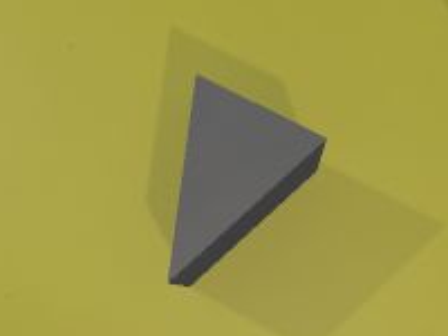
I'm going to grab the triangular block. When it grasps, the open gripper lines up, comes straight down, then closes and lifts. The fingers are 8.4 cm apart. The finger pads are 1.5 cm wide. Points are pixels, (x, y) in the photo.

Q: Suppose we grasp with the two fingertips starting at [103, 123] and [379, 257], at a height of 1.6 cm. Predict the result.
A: It's held firmly, and lifts cleanly.
